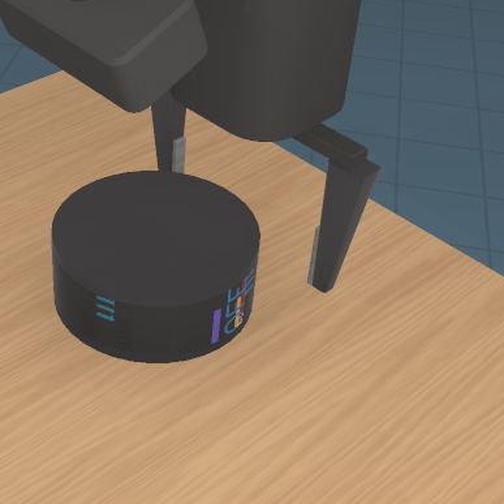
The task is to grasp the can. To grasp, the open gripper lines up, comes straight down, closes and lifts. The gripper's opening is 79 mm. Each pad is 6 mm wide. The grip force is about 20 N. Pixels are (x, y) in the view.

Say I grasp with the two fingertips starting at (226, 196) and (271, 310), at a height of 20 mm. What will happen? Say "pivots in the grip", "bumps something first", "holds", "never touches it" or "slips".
slips
